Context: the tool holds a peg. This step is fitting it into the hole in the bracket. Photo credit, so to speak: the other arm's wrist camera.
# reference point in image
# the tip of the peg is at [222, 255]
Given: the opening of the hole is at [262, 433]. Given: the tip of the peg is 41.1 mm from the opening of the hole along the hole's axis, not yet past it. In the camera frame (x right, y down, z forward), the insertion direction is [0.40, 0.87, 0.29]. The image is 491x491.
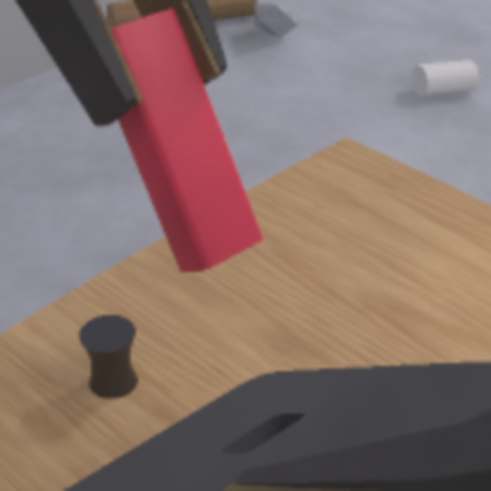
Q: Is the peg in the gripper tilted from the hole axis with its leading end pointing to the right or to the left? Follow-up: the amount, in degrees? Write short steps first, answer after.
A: Leading end at [222, 255]
50 mm back along its center line: [141, 54]
If it were straight, that would be at [134, 59]
The difference has a component of 7.9 px to the right
At about 4.46 px/mm, that's 7.9 / 4.46 = 1.8 mm
Its back end leans asin(1.8 / 50) = 2° that way, so its leading end points to the left
So: 2 deg left
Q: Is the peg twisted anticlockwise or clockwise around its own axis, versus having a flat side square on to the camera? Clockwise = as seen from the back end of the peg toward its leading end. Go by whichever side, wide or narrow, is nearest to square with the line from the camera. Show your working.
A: Across its leading end, its midline runs from [190, 272] to [252, 239]
Square to the camera, that would run from [183, 270] to [260, 240]
So it's rolled about 31° anticlockwise
So: Anticlockwise
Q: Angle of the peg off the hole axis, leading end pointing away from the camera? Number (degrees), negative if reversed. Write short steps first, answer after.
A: If it were straight, the peg would be seen about 85° from end-on
It's seen about 79° from end-on
Its back end leans 85 - 79 = 6° nearer to the camera, so its leading end points further from the camera
So: +6
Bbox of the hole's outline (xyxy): [216, 413, 308, 454]
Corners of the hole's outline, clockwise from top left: [216, 452], [277, 413], [308, 414], [245, 454]
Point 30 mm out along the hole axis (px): [210, 316]
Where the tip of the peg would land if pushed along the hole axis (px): [290, 412]
